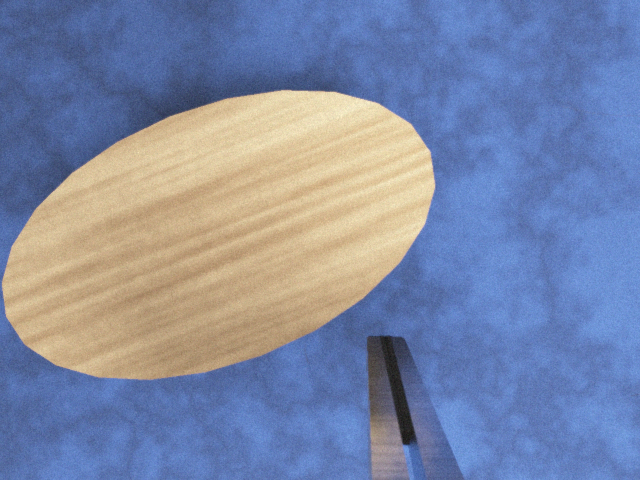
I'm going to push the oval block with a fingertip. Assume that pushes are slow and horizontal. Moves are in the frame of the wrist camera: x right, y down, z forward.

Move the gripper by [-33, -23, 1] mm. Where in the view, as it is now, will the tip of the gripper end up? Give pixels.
[290, 277]

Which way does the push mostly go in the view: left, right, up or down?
left

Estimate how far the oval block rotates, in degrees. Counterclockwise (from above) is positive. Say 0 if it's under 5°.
0

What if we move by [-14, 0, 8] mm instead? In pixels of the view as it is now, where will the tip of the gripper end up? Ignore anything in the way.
[343, 335]
